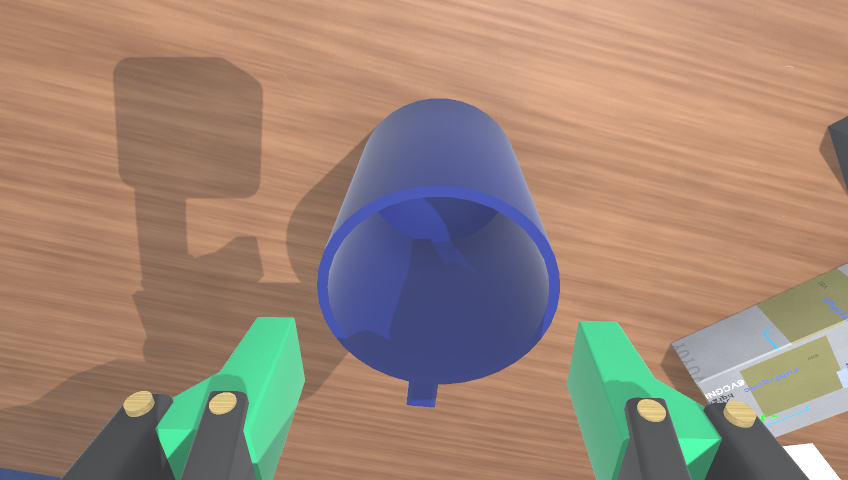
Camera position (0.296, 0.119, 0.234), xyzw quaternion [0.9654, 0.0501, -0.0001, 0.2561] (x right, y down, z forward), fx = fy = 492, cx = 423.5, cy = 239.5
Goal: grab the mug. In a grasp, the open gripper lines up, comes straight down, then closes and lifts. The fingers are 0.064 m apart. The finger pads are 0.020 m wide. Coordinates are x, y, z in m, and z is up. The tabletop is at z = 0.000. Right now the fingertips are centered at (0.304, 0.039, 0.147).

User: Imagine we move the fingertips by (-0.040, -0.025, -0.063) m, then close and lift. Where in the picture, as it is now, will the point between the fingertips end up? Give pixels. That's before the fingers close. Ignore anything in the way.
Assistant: (320, 274)

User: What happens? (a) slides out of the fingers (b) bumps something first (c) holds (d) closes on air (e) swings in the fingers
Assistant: c
